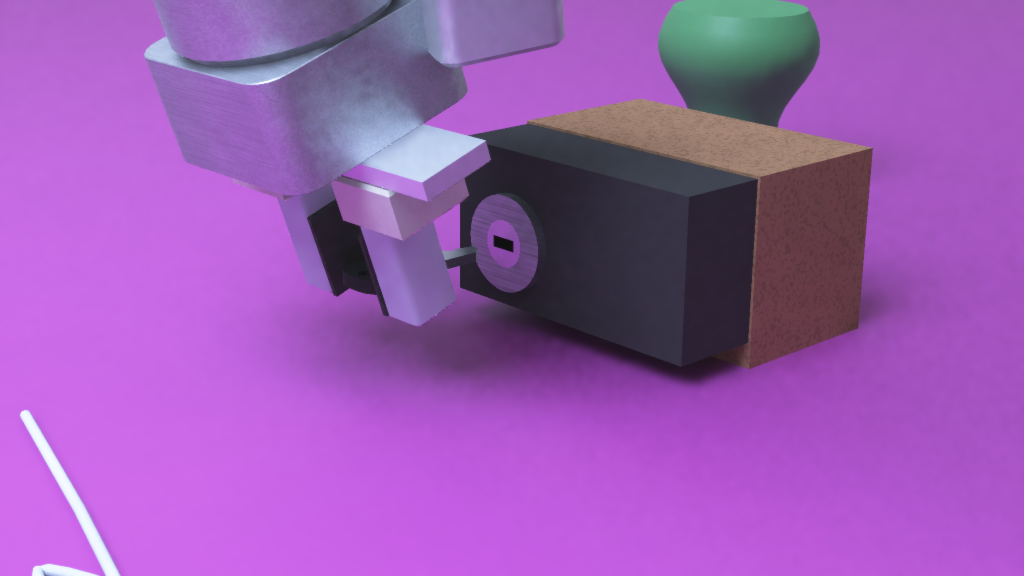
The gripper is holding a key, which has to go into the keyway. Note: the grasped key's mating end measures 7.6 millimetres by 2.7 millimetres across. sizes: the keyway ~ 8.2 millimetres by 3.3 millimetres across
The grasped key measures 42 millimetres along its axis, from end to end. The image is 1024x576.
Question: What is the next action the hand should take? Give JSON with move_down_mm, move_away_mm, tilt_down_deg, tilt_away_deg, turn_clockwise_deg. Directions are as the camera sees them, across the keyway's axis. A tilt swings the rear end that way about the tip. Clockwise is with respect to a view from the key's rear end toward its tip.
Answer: {"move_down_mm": -0.2, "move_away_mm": -0.1, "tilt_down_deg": 0, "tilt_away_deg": 0, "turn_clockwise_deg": 0}

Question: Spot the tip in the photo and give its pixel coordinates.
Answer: (475, 251)

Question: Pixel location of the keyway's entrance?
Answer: (503, 243)

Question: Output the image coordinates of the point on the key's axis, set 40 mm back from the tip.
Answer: (359, 281)

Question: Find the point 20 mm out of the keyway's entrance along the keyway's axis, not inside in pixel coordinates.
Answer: (449, 257)

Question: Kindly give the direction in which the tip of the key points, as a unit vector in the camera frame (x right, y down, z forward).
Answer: [0.73, -0.21, 0.65]

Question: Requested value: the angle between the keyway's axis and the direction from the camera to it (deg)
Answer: 49°

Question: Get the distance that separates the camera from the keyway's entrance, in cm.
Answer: 45.7 cm

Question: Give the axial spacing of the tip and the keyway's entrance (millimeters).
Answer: 10.6 mm

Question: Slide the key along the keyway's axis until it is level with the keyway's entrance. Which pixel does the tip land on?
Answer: (503, 244)

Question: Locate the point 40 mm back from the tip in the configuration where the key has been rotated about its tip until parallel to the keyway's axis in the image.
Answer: (360, 281)
